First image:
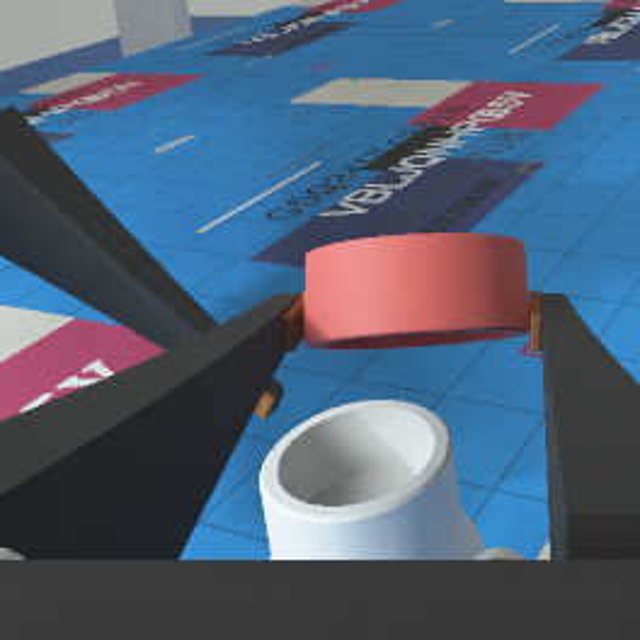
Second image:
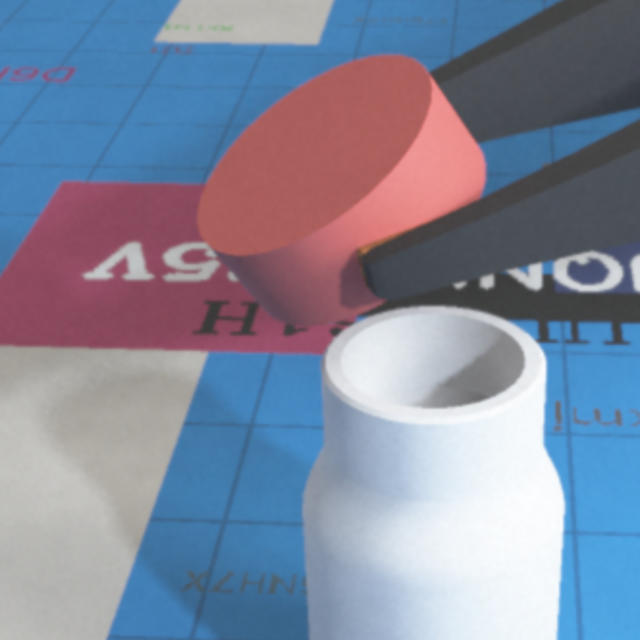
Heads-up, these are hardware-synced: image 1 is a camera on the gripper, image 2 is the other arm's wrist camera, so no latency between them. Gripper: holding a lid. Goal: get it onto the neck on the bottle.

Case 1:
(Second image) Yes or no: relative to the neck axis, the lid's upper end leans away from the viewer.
No
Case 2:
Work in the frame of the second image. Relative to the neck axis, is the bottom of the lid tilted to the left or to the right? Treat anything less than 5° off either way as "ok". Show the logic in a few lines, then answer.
Bottom at [368, 225]
10 mm back along its center line: [331, 177]
If it were straight, that would be at [367, 161]
The difference has a component of 35.4 px to the left
At about 6.99 px/mm, that's 35.4 / 6.99 = 5.1 mm
Its upper end leans asin(5.1 / 10) = 31° that way, so its bottom points to the right
Final answer: Right
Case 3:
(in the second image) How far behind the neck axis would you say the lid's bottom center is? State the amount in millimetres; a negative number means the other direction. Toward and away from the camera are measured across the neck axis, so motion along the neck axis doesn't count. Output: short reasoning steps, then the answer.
The second image: bottom at [368, 225], neck at [433, 358]
The first image: bottom at [419, 340], neck at [356, 453]
Let g be the gap along the axis, d the offset away from the second image's camera, and s the offset to the right in the second image
s ≈ -9.3 mm
In the second image it looks 19.6 mm out along the axis: 0.86 g + 0.51 d + 0.01 s = 19.6
In the first image it looks 13.3 mm across the axis (right is positive): 0.82 d - 0.57 s = 13.3
Solving: g = 17.1 mm, d = 9.8 mm
Final answer: +9.8
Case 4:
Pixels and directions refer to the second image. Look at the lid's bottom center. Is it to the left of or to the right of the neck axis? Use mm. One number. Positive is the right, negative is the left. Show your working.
Bottom at [368, 225], neck at [433, 358]
Gap along the axis ≈ 17.2 mm
Pushed straight on, it lands at [371, 326]
Its miss has a component of 62.0 px to the left
Scale that way ≈ 6.66 px/mm
Offset = 62.0 / 6.66 = 9.3 mm
Final answer: -9.3
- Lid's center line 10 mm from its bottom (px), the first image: [417, 281]
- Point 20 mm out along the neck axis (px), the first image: [341, 347]
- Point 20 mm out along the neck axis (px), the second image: [433, 236]
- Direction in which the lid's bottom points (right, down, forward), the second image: [0.51, 0.63, 0.59]
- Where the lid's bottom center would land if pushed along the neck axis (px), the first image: [430, 428]
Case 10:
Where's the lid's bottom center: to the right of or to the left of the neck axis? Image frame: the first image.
Right
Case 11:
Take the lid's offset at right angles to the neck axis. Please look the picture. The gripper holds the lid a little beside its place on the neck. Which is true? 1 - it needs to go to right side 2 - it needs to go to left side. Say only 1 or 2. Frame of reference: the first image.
2
